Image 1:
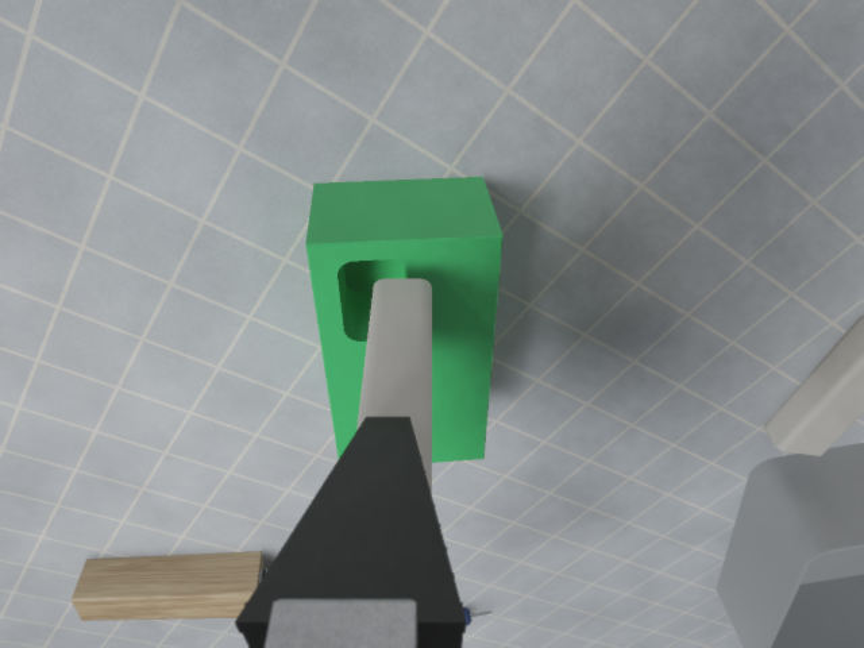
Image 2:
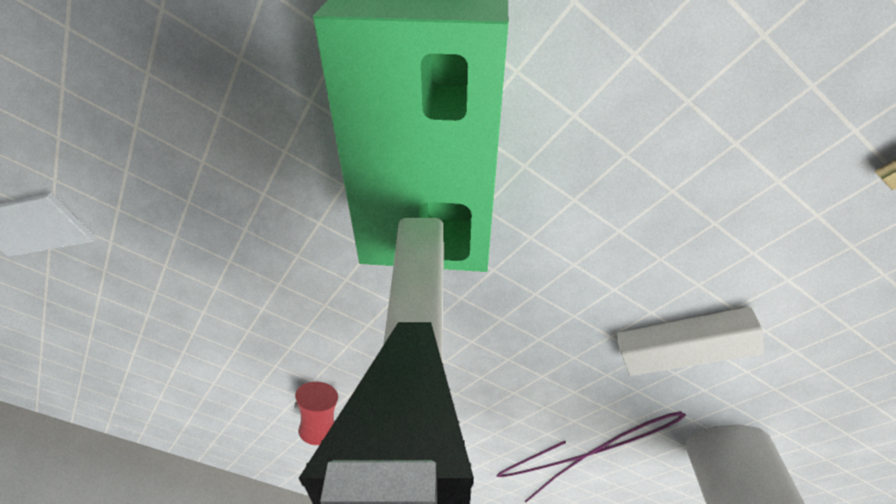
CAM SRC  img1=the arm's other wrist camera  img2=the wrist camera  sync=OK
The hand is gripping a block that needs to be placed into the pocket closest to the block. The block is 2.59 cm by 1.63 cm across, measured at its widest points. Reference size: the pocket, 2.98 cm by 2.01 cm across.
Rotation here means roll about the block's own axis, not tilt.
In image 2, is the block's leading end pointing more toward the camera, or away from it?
Away
